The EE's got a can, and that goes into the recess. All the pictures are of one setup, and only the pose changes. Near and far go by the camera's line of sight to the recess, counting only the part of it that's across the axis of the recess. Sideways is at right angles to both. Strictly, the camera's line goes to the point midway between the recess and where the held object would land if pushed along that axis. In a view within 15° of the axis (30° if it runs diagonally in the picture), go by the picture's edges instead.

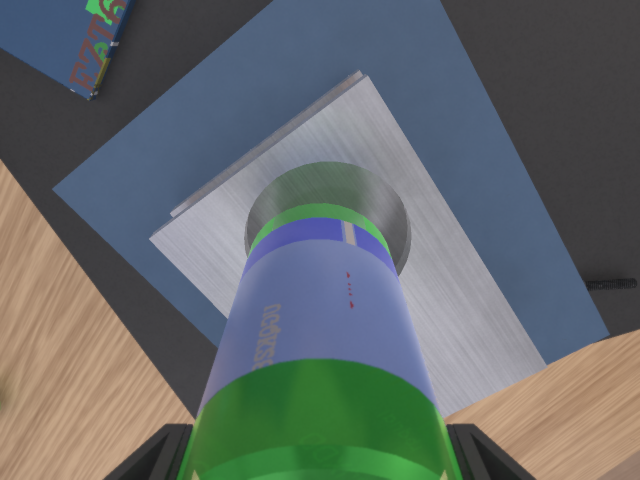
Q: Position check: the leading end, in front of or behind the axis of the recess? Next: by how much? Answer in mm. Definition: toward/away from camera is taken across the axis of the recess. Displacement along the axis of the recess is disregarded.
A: 5.8 mm behind
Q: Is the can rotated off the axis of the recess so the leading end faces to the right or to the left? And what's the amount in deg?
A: 1° right
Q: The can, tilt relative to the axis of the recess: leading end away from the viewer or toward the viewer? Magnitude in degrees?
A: 1° toward
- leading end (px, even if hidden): (319, 267)
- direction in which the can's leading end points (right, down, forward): [0.00, -0.45, 0.89]

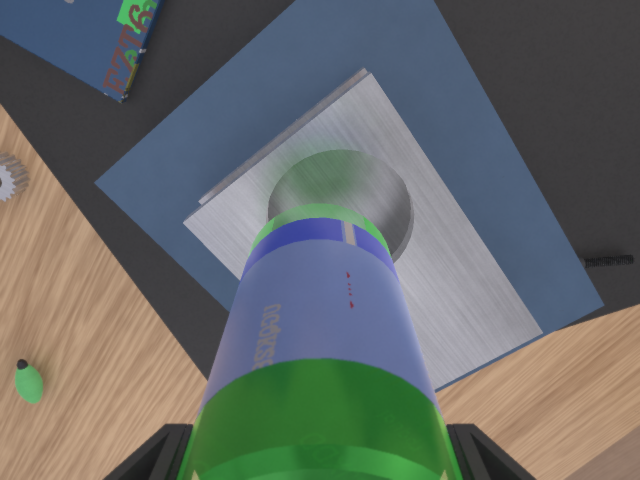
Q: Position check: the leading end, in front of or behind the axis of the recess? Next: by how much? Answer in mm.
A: 4.3 mm behind
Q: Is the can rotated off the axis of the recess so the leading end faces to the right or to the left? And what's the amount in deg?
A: 0°
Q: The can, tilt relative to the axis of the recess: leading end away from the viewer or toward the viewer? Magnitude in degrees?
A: 0°
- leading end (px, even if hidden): (319, 267)
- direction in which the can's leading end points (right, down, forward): [0.00, -0.45, 0.89]

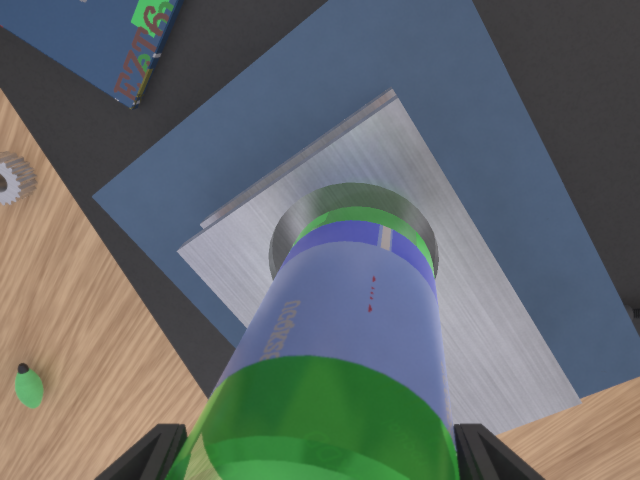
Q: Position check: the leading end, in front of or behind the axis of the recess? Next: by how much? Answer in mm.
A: 1.6 mm behind
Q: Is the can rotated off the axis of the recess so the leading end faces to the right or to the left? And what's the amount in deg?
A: 5° right
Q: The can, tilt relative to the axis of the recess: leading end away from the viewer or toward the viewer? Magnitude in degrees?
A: 0°
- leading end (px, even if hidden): (359, 271)
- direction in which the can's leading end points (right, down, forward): [0.18, -0.43, 0.88]

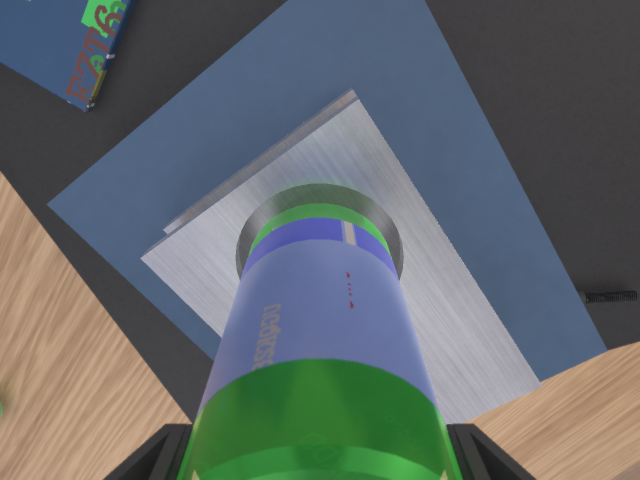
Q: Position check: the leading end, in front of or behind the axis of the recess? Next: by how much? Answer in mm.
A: 0.0 mm
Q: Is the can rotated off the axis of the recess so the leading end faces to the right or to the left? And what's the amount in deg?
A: 0°
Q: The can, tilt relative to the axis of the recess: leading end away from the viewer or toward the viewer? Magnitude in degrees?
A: 0°
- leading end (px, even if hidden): (319, 267)
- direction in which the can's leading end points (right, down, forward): [0.00, -0.45, 0.89]

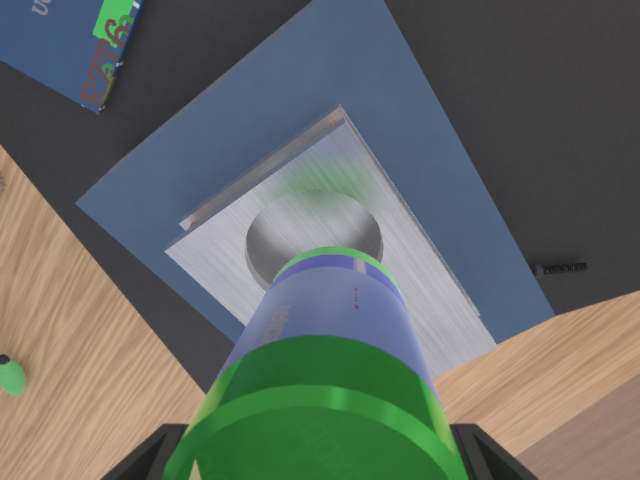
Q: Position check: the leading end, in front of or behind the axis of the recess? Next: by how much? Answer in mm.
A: 3.2 mm behind
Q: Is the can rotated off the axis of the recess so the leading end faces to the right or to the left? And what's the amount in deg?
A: 5° right
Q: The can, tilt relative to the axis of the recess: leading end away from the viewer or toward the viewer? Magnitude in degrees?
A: 19° away
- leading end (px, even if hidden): (334, 311)
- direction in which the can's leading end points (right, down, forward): [0.07, -0.22, 0.97]

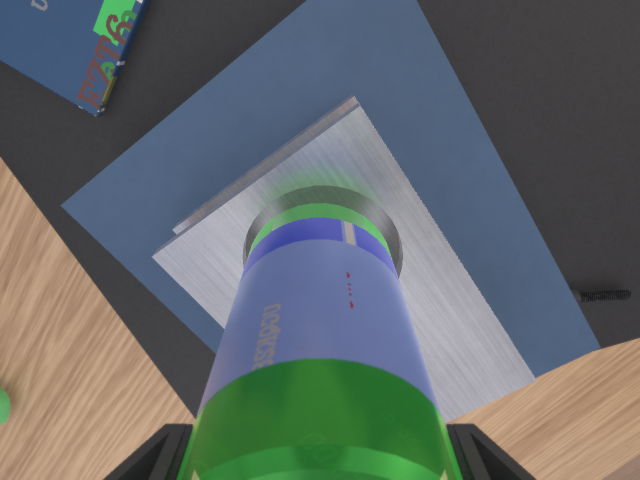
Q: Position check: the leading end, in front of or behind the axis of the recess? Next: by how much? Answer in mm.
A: 2.8 mm in front
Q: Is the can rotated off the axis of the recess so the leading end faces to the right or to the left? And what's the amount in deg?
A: 0°
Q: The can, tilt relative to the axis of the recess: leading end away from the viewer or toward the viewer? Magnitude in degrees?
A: 0°
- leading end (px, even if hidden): (319, 267)
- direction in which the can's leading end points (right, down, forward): [0.00, -0.45, 0.89]

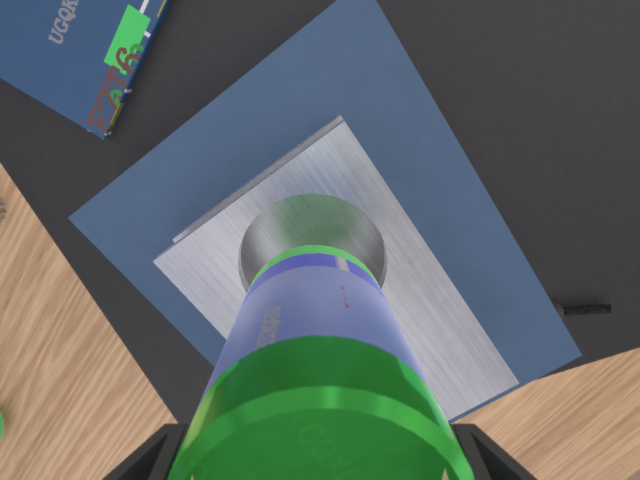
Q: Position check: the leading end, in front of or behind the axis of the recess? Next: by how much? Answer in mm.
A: 8.0 mm behind
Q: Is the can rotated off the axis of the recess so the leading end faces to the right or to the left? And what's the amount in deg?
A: 1° left
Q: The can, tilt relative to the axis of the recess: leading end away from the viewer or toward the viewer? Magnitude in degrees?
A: 8° away
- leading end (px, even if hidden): (314, 310)
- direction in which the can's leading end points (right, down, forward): [-0.02, -0.23, 0.97]

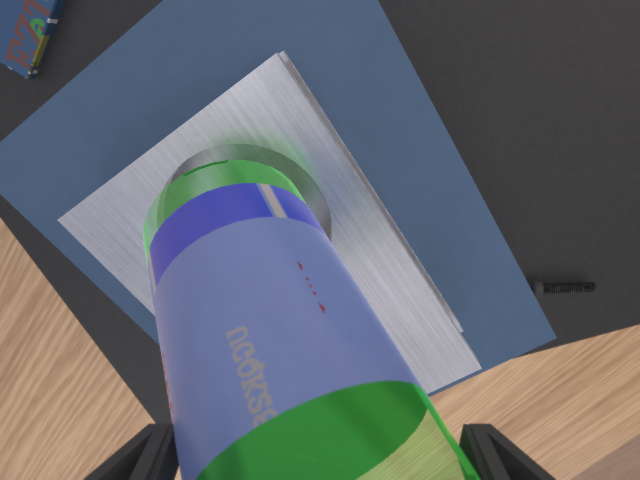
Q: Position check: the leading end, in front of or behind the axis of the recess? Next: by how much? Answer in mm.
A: 3.9 mm in front
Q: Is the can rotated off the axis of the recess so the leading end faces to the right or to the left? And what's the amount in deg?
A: 27° left
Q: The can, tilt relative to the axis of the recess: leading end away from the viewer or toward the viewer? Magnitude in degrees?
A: 5° toward
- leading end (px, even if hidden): (227, 227)
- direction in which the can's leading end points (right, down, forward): [-0.38, -0.64, 0.67]
